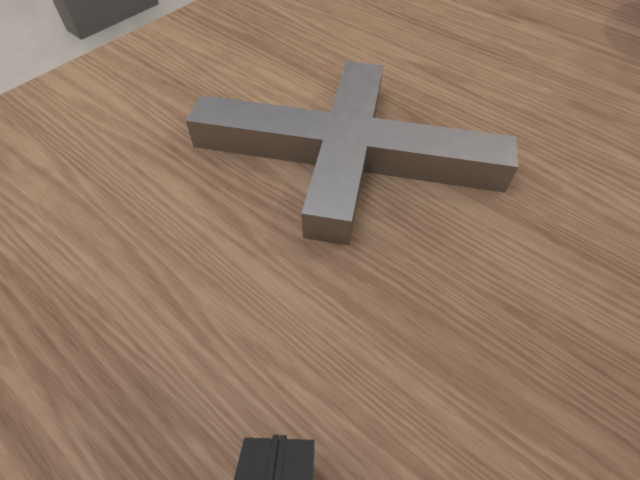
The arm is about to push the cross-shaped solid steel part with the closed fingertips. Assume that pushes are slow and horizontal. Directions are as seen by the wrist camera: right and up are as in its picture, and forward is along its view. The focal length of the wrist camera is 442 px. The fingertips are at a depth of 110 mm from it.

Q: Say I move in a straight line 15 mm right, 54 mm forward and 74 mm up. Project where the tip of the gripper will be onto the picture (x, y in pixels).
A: [333, 185]

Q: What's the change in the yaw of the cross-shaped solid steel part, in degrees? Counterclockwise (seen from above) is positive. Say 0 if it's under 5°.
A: 0

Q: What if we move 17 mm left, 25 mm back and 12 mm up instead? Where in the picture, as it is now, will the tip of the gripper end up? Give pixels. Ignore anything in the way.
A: [179, 455]
